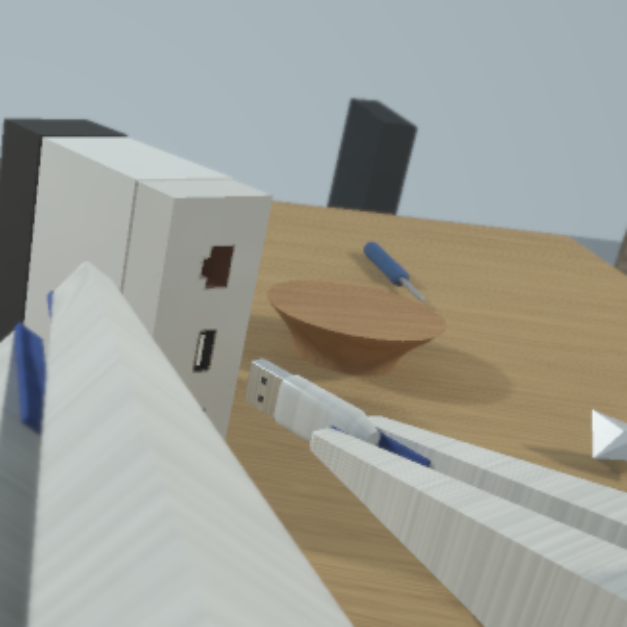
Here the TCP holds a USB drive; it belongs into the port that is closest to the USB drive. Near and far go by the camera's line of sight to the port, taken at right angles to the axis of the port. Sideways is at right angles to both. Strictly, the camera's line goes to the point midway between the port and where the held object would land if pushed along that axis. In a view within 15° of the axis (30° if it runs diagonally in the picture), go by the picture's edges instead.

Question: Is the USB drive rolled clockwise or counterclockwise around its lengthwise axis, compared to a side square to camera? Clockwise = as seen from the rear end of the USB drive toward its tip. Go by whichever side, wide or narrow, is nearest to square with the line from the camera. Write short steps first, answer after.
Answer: Across its tip, its midline runs from [249, 399] to [257, 359]
Square to the camera, that would run from [241, 398] to [265, 360]
So it's rolled about 32° counterclockwise
Answer: Counterclockwise
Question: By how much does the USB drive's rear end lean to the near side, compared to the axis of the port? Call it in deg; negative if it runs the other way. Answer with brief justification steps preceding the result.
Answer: If it were straight, the USB drive would be seen about 46° from end-on
It's seen about 52° from end-on
Its rear end leans 52 - 46 = 6° to the far side, so its tip points to the near side
Answer: -6
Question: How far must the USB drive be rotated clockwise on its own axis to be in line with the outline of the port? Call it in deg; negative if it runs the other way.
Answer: 2
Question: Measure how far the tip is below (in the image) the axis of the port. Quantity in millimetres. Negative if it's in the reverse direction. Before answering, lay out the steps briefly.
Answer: Tip at [253, 379], port at [204, 351]
Gap along the axis ≈ 21.8 mm
Pushed straight in, it lands at [206, 347]
Its miss has a component of 3.8 px toward the top of the picture
Scale that way ≈ 3.48 px/mm
Offset = 3.8 / 3.48 = 1.1 mm
Answer: -1.1
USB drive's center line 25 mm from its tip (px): [325, 421]
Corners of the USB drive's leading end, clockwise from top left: [250, 360], [263, 357], [255, 397], [243, 400]
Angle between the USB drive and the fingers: 0°
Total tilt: 7°
